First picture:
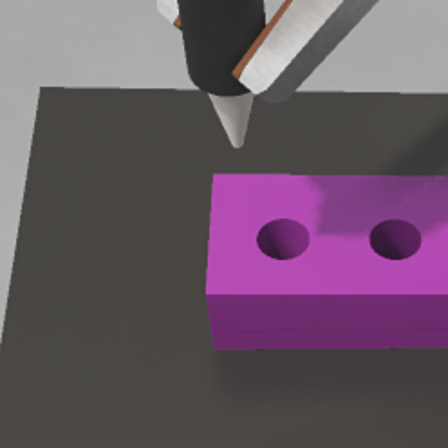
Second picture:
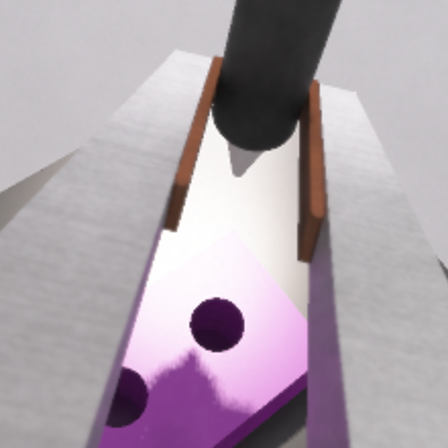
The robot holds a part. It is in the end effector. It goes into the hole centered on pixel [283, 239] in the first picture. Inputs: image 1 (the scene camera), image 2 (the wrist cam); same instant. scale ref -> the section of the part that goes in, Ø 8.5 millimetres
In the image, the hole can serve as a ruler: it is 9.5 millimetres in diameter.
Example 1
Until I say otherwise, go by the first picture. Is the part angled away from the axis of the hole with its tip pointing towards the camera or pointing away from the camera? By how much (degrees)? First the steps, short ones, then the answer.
If it were straight, the part would be seen about 42° from end-on
It's seen about 42° from end-on
Its back end leans 42 - 42 = 0°
=> 0 degrees

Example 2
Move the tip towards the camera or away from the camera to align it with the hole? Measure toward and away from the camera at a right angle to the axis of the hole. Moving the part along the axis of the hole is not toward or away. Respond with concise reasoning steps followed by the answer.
The first picture: tip at (237, 143), hole at (283, 239)
The second picture: tip at (237, 172), hole at (217, 324)
Let g be the gap along the axis, d the offset away from the first picture's camera, and s the offset to the right in the first picture
s ≈ -6.1 mm
In the first picture it looks 15.3 mm out along the axis: 0.63 g + 0.78 d + 0.01 s = 15.3
In the second picture it looks 21.4 mm out along the axis: 0.36 g - 0.45 d - 0.82 s = 21.4
Solving: g = 34.9 mm, d = -8.5 mm
=> Away

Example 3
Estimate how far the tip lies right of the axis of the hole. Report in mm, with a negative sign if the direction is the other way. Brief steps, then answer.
Tip at (237, 143), hole at (283, 239)
Gap along the axis ≈ 35.2 mm
Pushed straight in, it lands at (252, 278)
Its miss has a component of 34.7 px left
Scale that way ≈ 5.69 px/mm
Offset = 34.7 / 5.69 = 6.1 mm
=> -6.1
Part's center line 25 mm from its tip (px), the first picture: (223, 25)
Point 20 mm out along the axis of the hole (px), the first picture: (277, 165)
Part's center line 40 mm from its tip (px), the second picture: (285, 9)
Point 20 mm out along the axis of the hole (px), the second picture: (232, 278)
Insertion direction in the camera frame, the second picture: [-0.17, 0.62, 0.77]
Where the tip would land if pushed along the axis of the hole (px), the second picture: (210, 267)
